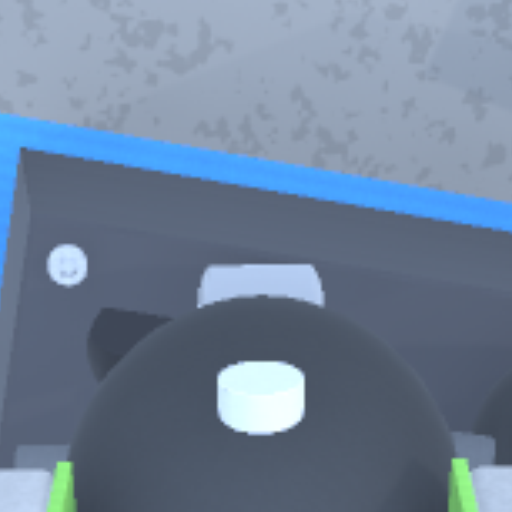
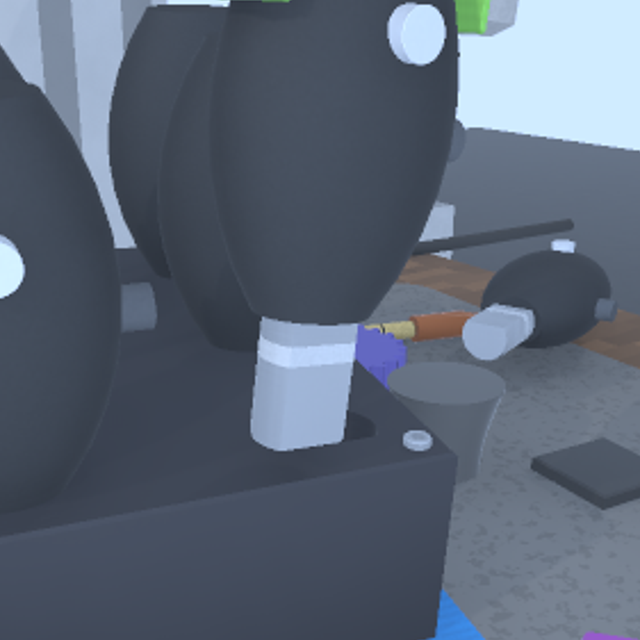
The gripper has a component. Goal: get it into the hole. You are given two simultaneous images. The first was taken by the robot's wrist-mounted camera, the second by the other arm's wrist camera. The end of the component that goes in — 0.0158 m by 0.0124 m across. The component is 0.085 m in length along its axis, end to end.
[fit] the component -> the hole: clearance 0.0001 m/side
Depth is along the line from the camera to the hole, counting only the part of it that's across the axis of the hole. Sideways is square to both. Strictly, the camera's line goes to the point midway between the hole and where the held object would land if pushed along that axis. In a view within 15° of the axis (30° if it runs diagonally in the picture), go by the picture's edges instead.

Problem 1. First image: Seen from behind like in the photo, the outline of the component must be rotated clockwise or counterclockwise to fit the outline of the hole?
clockwise

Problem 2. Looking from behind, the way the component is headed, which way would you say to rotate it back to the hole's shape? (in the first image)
Clockwise.

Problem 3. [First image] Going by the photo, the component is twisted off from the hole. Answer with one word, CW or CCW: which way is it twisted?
CCW

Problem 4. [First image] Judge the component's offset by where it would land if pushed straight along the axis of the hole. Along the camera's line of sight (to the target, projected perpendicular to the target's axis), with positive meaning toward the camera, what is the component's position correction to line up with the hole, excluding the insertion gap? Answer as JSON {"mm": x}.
{"mm": -2}

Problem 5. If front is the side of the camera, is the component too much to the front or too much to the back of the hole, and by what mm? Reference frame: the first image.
Too much to the front, 2 mm.

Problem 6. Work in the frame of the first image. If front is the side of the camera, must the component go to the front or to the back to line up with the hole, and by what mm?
To the back, 2 mm.

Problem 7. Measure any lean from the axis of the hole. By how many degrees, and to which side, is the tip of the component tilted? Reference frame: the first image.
10.1° to the right

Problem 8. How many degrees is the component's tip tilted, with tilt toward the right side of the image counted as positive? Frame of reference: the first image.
10.1°

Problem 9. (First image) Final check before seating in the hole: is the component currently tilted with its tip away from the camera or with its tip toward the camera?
It is tilted with its tip 1.8° toward the camera.

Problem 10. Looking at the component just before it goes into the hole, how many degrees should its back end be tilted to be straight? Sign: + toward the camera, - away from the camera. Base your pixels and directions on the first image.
+1.8°

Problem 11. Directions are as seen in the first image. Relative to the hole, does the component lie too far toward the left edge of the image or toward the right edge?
It lies too far toward the right edge.

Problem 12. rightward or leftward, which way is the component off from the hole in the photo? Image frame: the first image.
rightward
